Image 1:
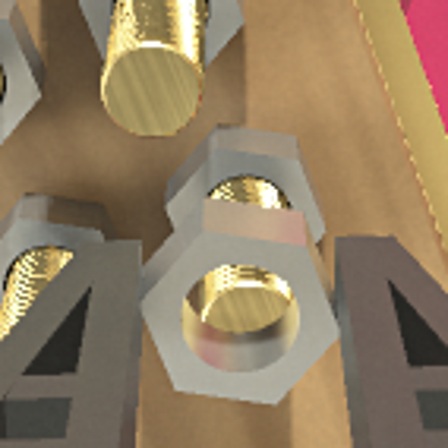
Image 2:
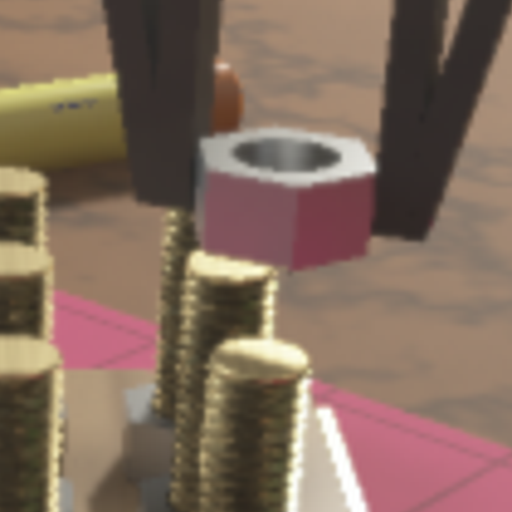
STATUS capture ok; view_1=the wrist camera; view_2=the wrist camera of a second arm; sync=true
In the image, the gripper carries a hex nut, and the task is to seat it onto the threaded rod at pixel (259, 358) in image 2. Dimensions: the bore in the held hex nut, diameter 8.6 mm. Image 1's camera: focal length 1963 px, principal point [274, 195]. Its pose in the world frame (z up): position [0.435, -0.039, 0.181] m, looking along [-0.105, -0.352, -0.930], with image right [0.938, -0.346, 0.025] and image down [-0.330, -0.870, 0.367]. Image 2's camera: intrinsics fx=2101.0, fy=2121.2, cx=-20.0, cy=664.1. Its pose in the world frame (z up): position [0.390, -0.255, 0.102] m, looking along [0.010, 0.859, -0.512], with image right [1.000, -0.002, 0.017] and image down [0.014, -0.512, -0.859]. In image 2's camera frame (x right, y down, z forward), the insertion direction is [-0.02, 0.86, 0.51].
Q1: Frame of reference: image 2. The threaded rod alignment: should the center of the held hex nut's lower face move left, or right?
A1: Left
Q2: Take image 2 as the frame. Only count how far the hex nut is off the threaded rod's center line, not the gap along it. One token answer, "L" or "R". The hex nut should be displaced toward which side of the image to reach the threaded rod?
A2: L
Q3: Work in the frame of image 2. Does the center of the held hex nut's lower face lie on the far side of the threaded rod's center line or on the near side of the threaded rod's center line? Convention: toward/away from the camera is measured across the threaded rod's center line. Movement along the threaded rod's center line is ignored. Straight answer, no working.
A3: Far side
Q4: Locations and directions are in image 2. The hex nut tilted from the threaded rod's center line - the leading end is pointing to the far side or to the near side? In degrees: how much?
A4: 0.0°
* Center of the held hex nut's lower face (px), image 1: [239, 280]
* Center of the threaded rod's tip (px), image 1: [249, 326]
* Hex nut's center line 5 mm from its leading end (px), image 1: [239, 308]
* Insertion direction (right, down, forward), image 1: [-0.03, -0.37, 0.93]
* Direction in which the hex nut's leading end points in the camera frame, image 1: [-0.02, -0.37, 0.93]
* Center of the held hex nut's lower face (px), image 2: [278, 240]
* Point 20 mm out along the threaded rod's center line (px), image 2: [283, 98]
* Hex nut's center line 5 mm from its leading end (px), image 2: [284, 177]
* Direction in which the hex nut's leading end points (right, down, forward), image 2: [-0.01, 0.86, 0.51]
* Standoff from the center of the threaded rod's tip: 7.0 mm
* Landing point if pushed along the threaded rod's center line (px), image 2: [270, 324]
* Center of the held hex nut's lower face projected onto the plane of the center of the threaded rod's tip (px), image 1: [238, 244]
